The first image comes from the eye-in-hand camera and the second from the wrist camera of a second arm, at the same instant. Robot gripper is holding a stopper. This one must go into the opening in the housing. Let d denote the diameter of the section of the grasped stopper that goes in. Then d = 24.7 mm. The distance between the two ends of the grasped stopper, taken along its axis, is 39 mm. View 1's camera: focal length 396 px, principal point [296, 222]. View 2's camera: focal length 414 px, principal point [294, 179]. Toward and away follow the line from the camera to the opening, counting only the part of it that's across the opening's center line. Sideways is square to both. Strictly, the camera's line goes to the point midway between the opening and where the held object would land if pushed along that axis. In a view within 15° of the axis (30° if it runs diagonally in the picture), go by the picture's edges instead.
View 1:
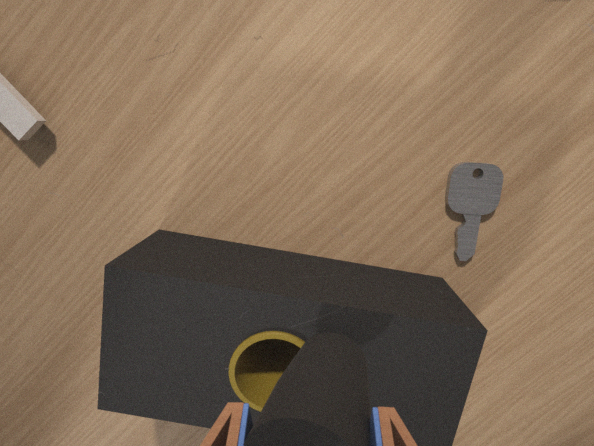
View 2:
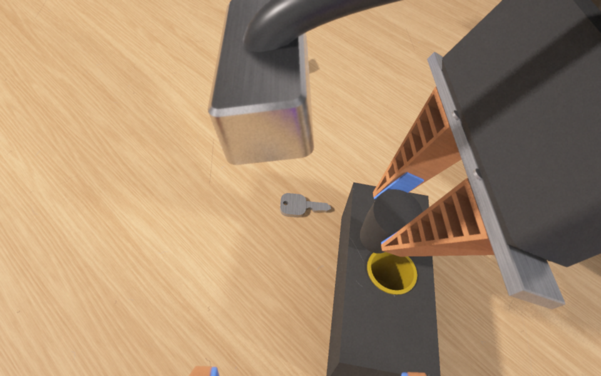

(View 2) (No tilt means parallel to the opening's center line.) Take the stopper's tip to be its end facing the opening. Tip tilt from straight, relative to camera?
10° away from the camera.
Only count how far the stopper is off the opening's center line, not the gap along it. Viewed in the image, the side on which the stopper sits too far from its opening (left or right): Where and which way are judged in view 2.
Left
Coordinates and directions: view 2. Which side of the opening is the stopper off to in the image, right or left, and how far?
Left, 16.8 mm
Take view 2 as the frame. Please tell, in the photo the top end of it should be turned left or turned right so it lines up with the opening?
left
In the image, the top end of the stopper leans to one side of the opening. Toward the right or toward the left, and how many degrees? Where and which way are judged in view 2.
Toward the right, 7°
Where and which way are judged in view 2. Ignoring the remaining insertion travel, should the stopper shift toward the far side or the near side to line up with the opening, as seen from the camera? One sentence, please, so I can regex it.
It should shift toward the near side.
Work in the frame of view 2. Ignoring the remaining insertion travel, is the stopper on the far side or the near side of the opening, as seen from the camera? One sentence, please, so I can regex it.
It is on the far side.
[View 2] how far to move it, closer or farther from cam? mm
closer, 10.2 mm
